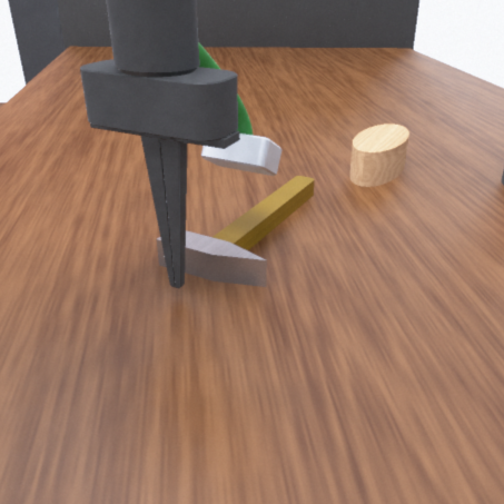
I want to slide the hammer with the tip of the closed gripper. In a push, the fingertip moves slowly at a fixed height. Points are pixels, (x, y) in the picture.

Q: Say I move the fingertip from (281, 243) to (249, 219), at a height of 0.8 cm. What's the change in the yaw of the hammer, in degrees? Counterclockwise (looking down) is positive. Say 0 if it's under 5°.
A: 18
